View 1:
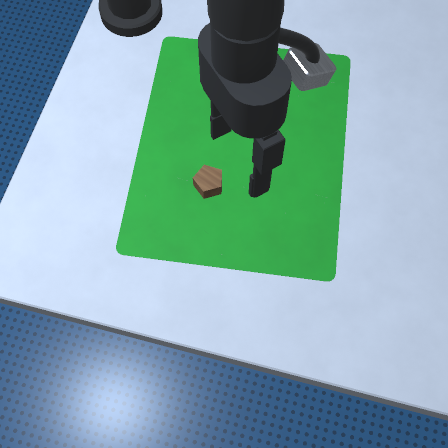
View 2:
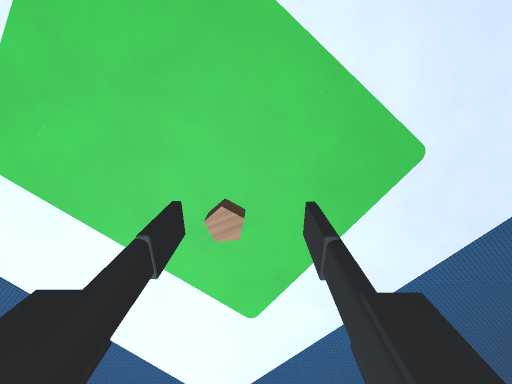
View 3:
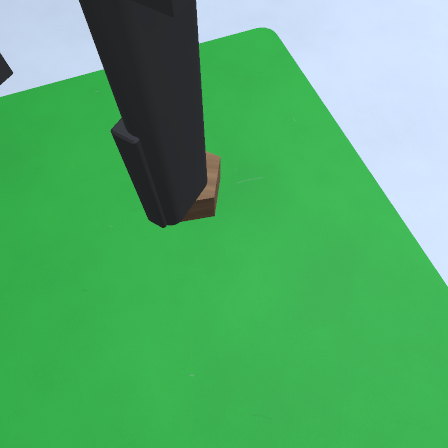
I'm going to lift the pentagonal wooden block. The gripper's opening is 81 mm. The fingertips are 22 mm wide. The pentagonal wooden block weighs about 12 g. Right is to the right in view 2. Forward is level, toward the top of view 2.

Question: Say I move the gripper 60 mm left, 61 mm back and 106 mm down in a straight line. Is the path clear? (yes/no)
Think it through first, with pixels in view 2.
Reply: Path of the gripper's tip: [243, 218] to [202, 223]
Height above the table: 66 mm to -40 mm
After 85 mm, a finger hits the table at [257, 232].
Answer: no
